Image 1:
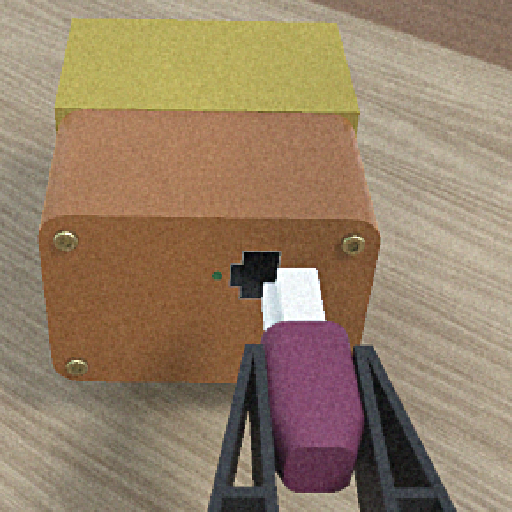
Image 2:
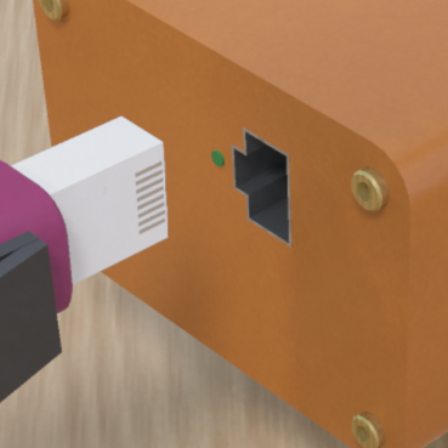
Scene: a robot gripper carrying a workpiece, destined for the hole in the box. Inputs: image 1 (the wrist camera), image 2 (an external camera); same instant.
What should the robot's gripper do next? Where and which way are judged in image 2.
Shift the workpiece 7.1 mm toward the bottom of the picture and 11.5 mm to the far side. Then slide it straight in.
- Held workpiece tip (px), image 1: (293, 293)
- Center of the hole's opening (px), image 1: (259, 275)
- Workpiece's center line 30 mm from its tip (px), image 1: (311, 419)
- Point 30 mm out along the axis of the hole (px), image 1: (269, 385)
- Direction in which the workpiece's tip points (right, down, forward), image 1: [-0.01, -0.66, 0.75]
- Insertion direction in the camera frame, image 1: [-0.01, -0.68, 0.73]
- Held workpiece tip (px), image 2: (146, 176)
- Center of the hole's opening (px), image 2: (267, 187)
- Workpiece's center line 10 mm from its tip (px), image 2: (69, 213)
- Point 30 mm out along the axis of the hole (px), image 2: (59, 298)
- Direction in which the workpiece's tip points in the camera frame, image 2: [0.71, -0.45, 0.54]
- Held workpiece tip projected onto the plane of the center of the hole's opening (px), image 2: (288, 105)
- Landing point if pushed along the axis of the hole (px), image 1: (285, 224)
